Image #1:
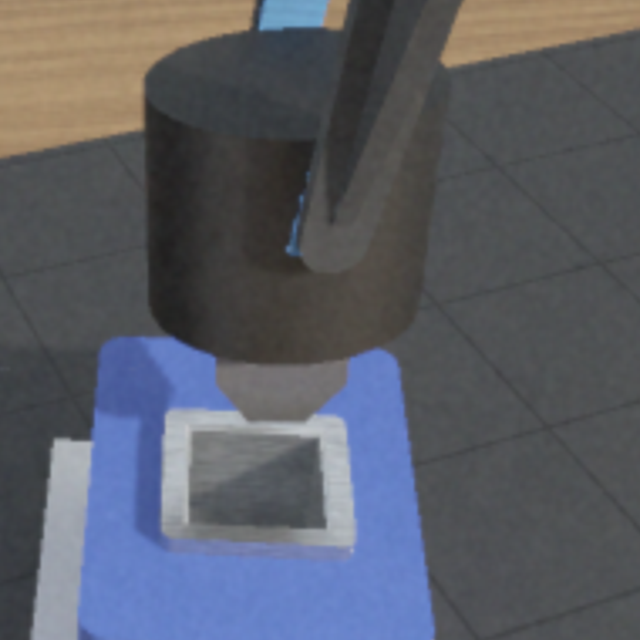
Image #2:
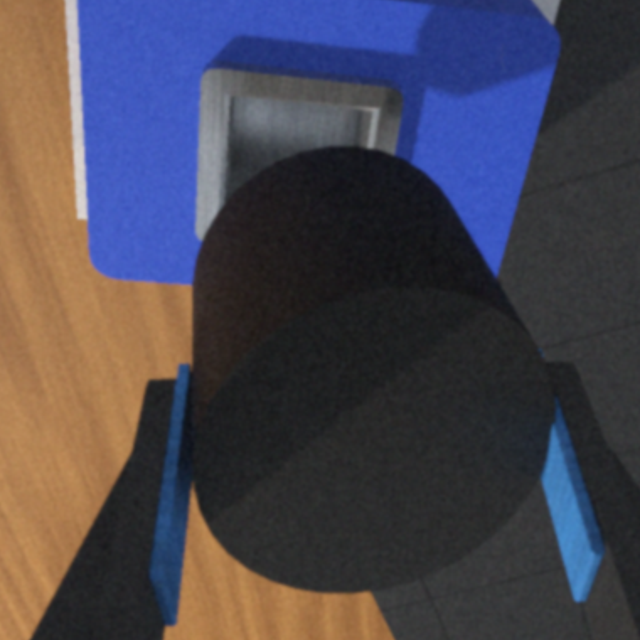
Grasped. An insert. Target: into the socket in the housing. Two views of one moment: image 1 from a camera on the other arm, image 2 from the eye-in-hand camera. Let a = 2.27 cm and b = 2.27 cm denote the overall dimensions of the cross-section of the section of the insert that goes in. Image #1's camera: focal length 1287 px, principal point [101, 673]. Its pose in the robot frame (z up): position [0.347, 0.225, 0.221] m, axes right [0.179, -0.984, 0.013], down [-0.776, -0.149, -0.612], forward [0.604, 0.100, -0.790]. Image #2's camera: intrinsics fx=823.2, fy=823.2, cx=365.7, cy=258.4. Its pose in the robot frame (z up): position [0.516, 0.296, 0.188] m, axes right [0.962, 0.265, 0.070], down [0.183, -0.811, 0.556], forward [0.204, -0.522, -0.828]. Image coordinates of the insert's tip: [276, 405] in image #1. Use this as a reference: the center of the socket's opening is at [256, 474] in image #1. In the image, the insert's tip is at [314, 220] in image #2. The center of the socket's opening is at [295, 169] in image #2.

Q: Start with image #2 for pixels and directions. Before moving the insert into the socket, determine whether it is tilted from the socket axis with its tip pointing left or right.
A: Left

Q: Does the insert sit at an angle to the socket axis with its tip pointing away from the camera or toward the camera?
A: Away

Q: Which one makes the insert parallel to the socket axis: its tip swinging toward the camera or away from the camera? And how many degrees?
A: Toward, 3.3 degrees

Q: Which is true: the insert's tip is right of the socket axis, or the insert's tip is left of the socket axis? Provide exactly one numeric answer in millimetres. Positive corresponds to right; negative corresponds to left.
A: +3.4

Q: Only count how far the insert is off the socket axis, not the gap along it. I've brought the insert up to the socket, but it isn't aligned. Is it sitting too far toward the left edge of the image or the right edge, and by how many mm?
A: The right edge, 3.4 mm

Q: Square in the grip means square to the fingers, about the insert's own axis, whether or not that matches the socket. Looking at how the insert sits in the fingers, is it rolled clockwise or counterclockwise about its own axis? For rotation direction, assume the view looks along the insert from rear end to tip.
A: Clockwise

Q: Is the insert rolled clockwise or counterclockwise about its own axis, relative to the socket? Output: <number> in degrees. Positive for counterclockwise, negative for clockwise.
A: -1.4

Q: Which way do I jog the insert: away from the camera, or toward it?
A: toward

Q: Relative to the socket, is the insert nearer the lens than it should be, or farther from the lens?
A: Farther
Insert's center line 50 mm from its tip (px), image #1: [291, 138]
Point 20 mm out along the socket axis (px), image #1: [268, 393]
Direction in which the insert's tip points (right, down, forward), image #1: [0.05, 0.69, 0.72]
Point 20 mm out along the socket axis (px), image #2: [295, 225]
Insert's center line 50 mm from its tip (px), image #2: [365, 406]
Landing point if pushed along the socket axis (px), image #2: [313, 181]
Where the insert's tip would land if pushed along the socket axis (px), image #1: [267, 462]

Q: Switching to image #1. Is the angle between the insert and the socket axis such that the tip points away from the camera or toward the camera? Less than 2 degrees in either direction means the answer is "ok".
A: Toward

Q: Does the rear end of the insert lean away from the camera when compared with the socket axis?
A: Yes

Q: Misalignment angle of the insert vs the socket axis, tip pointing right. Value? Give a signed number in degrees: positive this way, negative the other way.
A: +4.6

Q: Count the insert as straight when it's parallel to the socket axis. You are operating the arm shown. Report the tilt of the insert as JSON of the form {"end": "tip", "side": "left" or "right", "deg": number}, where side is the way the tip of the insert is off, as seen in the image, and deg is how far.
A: {"end": "tip", "side": "right", "deg": 4.6}
